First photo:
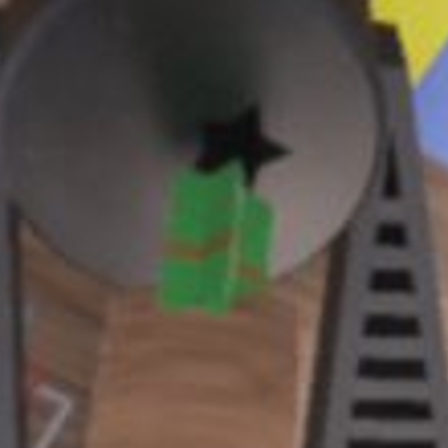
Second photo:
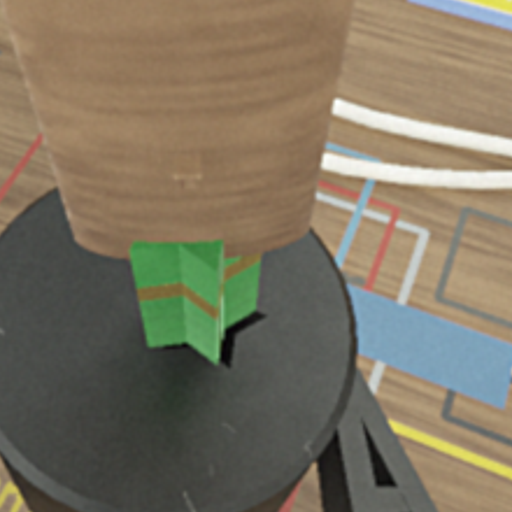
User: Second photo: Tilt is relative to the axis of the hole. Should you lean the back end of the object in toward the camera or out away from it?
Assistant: away

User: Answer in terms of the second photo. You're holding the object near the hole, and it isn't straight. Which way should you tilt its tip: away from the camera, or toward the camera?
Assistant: toward

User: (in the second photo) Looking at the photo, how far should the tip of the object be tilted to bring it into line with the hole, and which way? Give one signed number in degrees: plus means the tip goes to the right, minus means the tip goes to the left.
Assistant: -5°

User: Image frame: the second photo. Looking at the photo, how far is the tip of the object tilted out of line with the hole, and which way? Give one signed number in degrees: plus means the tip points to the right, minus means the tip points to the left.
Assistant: 5°

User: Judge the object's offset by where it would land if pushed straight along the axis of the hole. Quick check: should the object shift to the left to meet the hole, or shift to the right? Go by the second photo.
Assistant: It should shift to the right.

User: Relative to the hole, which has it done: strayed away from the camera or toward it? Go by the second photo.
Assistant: toward
